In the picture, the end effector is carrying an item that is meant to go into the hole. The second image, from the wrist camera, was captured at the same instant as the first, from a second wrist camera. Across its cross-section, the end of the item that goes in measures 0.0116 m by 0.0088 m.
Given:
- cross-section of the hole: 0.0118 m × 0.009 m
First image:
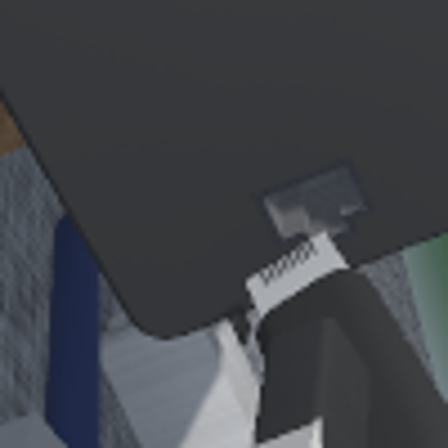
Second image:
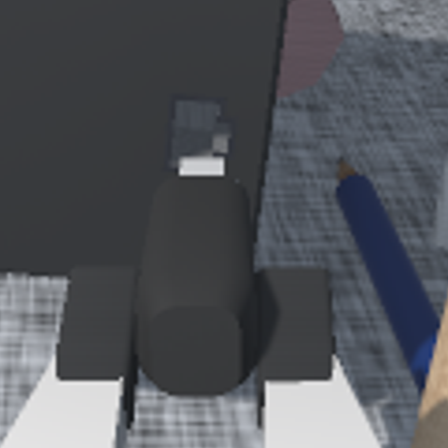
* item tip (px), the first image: (297, 274)
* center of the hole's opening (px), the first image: (313, 202)
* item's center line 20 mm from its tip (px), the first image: (336, 351)
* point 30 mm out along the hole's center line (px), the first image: (329, 327)
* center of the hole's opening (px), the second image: (194, 135)
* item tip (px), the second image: (203, 193)
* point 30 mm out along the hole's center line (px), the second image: (187, 227)
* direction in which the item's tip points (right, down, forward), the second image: [-0.02, -0.30, 0.95]
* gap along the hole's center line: 12.3 mm
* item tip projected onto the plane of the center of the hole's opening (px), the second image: (205, 158)
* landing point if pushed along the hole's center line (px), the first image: (293, 227)
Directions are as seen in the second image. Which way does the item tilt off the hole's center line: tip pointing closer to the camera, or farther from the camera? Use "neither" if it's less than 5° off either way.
farther
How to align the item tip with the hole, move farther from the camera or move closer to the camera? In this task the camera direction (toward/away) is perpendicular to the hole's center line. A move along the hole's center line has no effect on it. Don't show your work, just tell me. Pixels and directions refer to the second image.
closer
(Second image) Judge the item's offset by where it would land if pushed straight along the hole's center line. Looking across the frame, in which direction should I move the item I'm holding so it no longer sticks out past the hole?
To the left.
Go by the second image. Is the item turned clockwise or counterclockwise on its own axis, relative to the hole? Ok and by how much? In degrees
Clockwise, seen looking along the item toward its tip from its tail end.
7° counterclockwise
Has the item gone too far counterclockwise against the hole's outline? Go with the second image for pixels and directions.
Yes
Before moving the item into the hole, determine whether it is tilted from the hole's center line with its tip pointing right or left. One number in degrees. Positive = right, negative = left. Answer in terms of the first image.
-10
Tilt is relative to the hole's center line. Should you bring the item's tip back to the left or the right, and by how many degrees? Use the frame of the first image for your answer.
The right, 10°
